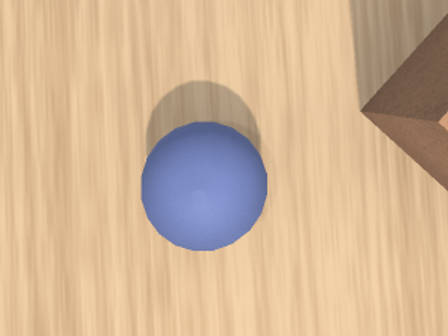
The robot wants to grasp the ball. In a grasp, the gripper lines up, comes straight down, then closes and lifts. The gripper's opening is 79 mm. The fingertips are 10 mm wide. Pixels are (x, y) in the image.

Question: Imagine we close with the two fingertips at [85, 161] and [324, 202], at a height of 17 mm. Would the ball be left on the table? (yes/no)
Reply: no
